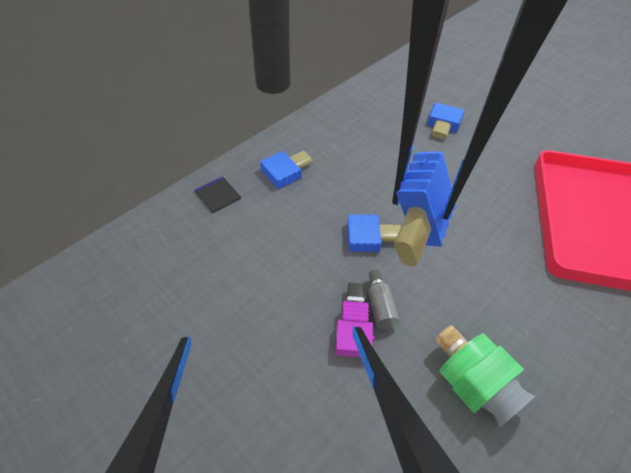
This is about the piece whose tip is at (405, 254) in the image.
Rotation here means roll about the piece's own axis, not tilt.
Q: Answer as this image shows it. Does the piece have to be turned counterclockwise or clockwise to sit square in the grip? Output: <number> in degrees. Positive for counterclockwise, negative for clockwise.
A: -24.9
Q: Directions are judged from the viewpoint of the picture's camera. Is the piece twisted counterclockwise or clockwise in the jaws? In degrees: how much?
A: Counterclockwise, 24.9 degrees
